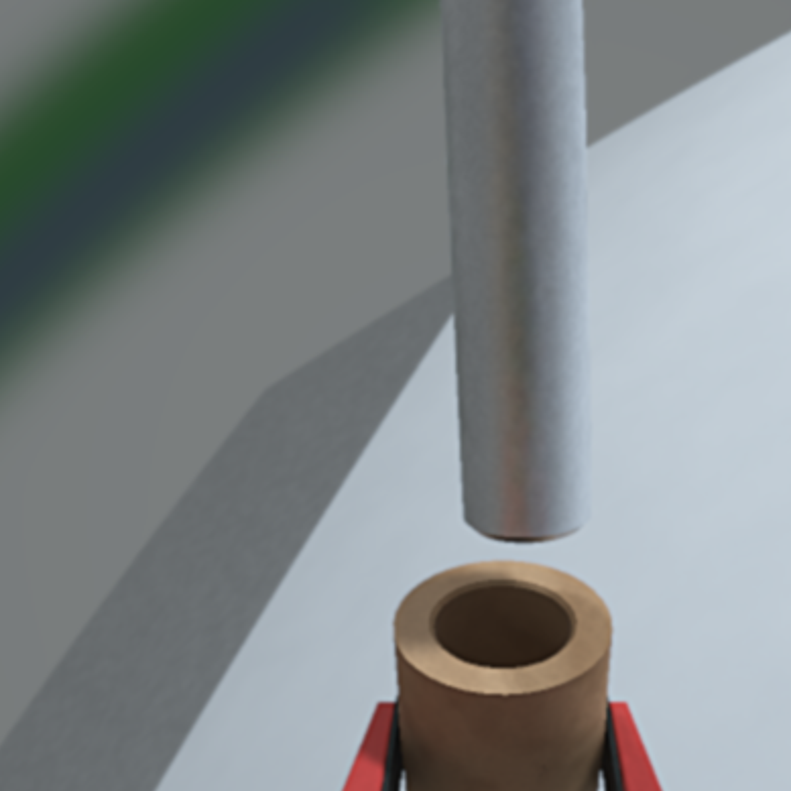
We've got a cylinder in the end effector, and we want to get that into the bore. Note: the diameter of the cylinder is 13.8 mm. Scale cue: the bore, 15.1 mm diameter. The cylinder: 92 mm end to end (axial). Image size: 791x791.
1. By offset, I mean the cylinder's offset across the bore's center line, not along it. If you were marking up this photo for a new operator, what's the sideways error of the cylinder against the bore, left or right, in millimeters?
Right, 2.5 mm
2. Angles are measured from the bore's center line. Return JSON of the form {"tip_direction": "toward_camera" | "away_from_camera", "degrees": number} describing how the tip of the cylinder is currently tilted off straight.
{"tip_direction": "toward_camera", "degrees": 12}
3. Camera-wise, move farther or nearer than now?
Nearer
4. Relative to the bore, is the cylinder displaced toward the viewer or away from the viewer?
Away from the viewer
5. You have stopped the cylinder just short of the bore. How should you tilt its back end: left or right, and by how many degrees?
Right, 2°
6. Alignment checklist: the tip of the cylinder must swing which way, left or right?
left
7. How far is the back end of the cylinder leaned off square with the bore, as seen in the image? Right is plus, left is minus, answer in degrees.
-2°
